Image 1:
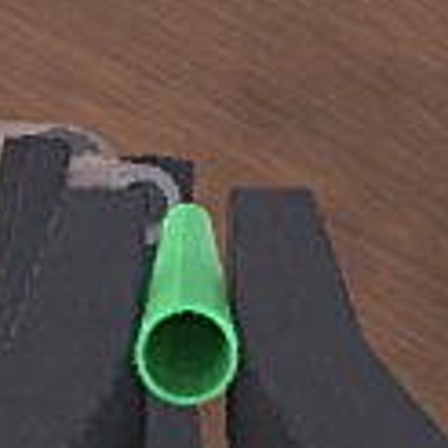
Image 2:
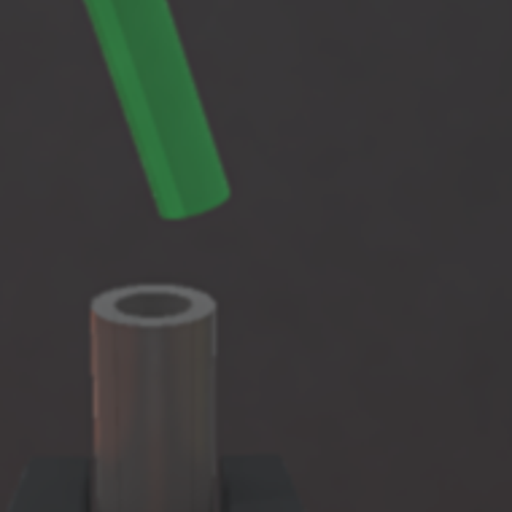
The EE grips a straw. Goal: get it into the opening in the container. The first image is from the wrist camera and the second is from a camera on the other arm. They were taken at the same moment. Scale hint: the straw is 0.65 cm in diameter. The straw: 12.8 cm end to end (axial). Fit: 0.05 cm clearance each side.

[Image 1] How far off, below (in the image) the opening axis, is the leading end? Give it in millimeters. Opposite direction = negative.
1.6

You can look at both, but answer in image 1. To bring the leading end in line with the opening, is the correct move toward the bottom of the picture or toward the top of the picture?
Up

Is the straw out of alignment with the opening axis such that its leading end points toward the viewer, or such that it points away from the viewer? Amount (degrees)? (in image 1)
Away, 17.5 degrees

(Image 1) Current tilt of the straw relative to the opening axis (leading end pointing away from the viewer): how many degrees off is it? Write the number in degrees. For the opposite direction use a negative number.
17.5

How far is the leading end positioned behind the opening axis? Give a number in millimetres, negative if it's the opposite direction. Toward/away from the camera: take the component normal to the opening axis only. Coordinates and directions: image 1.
4.0

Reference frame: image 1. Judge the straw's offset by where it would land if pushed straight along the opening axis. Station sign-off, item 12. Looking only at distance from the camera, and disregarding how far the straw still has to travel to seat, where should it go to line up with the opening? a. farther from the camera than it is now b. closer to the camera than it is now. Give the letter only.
b
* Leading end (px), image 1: (187, 226)
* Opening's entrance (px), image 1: (142, 205)
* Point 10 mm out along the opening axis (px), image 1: (162, 209)
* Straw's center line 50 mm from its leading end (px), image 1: (187, 255)
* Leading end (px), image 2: (194, 203)
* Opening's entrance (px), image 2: (153, 304)
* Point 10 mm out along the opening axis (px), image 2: (152, 202)
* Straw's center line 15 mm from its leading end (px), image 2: (141, 48)
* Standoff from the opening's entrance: 10.3 mm
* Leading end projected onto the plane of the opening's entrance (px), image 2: (194, 310)
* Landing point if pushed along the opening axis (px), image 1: (165, 221)

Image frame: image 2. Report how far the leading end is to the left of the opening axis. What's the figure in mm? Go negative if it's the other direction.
-3.9

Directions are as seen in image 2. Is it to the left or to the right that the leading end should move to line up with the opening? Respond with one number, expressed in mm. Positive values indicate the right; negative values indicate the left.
-3.9
